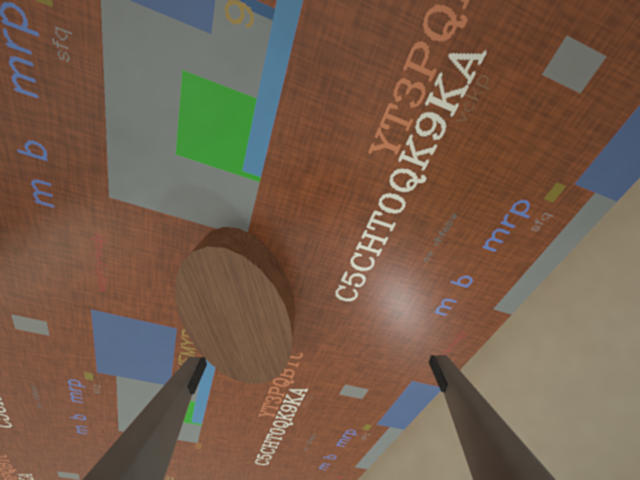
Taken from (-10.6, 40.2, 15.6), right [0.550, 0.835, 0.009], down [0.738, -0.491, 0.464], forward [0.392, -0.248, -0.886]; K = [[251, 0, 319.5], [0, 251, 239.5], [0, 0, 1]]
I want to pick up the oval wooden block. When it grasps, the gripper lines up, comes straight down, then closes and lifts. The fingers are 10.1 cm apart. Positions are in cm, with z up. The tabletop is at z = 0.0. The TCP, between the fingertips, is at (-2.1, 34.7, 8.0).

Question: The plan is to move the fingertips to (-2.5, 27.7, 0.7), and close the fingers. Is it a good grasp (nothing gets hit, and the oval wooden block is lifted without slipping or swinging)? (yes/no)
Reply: yes

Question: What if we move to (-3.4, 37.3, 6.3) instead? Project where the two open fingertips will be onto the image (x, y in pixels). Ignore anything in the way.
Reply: (241, 291) and (458, 290)

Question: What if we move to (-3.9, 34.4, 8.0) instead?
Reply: (170, 339) and (406, 337)

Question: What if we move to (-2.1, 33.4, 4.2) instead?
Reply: (215, 311) and (384, 310)

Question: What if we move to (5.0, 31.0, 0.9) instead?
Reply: (268, 348) and (386, 347)
